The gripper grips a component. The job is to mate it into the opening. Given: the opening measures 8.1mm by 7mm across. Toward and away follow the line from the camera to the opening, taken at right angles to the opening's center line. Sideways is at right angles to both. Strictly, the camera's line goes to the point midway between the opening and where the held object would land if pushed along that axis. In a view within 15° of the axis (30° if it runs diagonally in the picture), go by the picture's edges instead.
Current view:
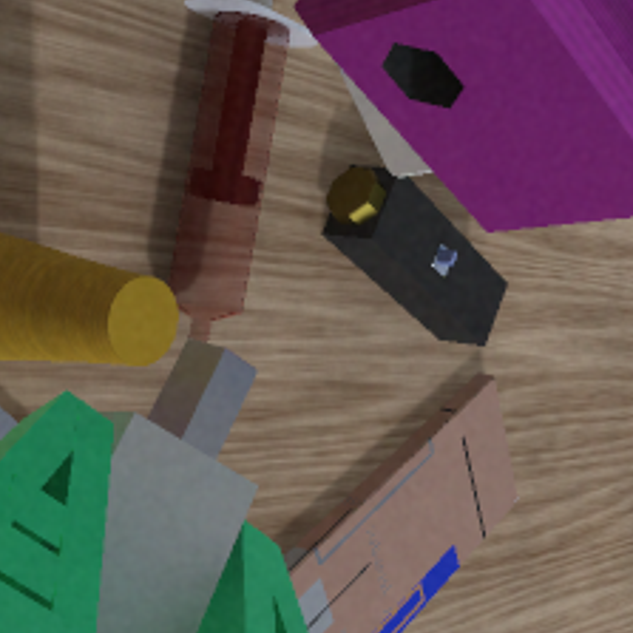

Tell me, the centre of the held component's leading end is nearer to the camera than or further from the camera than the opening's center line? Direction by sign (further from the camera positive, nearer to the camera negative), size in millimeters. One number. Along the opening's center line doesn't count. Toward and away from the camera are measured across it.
5.9
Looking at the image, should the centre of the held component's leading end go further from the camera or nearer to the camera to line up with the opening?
nearer
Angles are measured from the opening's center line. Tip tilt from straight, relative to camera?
3° toward the camera.
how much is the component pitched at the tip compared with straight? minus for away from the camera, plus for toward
+3°
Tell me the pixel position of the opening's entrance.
(422, 76)
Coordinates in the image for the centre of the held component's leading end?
(221, 359)
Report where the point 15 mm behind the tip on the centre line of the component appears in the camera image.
(137, 531)
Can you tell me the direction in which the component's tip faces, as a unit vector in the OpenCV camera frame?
[0.34, -0.86, 0.37]
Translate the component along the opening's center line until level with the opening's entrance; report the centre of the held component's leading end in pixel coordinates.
(380, 94)
